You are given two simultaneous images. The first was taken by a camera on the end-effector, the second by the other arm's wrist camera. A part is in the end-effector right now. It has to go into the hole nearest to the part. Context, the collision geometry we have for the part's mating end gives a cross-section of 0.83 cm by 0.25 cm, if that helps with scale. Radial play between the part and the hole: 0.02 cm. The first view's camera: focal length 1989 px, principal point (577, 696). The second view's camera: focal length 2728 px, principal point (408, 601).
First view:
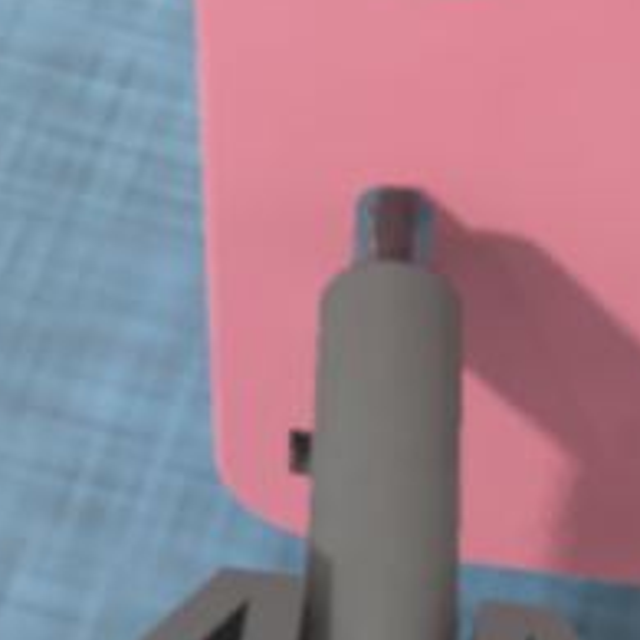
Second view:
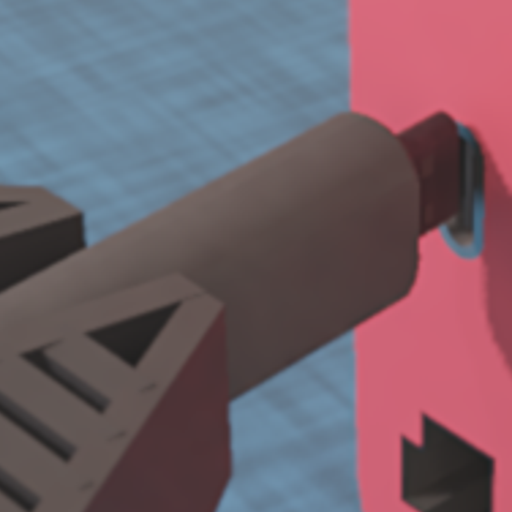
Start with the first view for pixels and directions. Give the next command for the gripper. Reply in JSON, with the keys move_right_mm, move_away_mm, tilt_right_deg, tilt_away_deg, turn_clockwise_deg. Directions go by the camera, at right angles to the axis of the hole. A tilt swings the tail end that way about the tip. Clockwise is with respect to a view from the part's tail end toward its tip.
{"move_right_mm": 0.0, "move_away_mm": 2.6, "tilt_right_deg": -5, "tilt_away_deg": 0, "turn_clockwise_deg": 0}
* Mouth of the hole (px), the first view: (391, 239)
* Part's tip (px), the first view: (392, 230)
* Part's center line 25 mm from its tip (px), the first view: (380, 591)
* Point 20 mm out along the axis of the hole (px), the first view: (354, 514)
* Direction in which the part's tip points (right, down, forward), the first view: [-0.01, -0.91, 0.41]
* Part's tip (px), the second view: (447, 164)
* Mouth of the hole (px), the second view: (460, 190)
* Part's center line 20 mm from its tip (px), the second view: (233, 285)
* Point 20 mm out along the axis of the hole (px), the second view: (232, 300)
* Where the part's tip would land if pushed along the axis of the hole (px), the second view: (461, 158)
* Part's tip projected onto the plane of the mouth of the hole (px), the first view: (394, 213)
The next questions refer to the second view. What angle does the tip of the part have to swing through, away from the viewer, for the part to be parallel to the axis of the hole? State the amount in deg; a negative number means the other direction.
-4
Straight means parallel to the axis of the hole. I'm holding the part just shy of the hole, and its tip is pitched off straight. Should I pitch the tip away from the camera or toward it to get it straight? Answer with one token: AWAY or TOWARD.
TOWARD
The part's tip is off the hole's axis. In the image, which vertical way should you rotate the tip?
Down
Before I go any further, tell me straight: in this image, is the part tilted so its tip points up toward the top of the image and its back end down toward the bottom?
Yes
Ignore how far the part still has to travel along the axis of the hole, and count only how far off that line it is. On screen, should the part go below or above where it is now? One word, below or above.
below
